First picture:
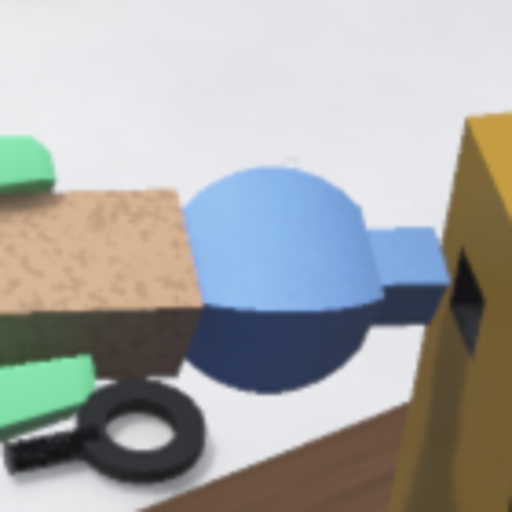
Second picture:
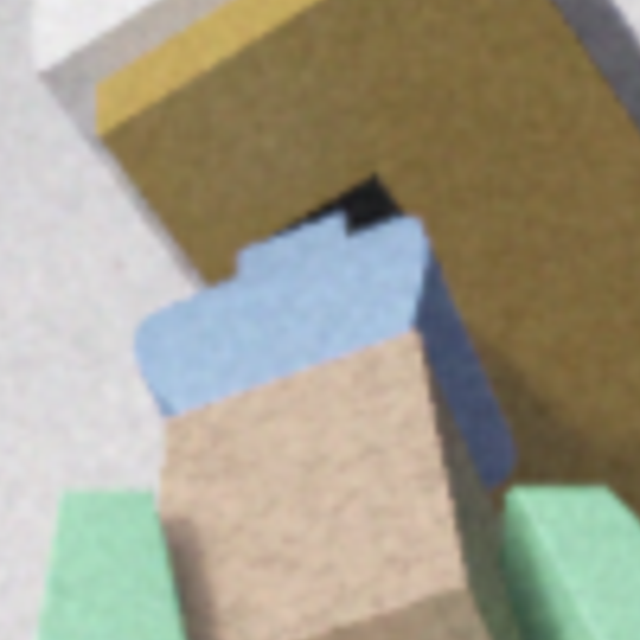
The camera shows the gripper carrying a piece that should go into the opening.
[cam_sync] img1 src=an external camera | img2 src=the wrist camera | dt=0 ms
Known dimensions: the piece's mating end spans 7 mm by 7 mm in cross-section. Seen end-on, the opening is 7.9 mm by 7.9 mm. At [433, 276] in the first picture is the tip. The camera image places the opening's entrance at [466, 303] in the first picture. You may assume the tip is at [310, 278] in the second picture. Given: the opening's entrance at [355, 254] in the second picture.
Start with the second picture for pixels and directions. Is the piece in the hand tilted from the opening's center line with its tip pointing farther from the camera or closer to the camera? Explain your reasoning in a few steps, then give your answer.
If it were straight, the piece would be seen about 27° from end-on
It's seen about 22° from end-on
Its rear end leans 27 - 22 = 5° closer to the camera, so its tip points farther from the camera
Answer: Farther
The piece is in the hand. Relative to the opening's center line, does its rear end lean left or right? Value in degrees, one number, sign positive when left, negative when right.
3
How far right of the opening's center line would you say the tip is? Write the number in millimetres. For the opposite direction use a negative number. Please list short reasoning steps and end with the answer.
Tip at [310, 278], opening at [355, 254]
Gap along the axis ≈ 2.9 mm
Pushed straight in, it lands at [306, 259]
Its miss has a component of 49.1 px left
Scale that way ≈ 15.57 px/mm
Offset = 49.1 / 15.57 = 3.2 mm
Answer: -3.2
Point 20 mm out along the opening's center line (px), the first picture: [270, 325]
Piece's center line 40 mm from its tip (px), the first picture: [40, 287]
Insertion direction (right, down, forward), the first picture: [0.99, -0.12, 0.10]
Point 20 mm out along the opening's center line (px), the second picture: [397, 407]
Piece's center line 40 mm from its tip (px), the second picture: [342, 598]
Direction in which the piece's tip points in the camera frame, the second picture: [0.12, -0.23, 0.97]
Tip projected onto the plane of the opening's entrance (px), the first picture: [461, 273]
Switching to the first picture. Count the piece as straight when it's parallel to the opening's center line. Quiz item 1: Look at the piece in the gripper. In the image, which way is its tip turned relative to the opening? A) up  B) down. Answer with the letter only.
B
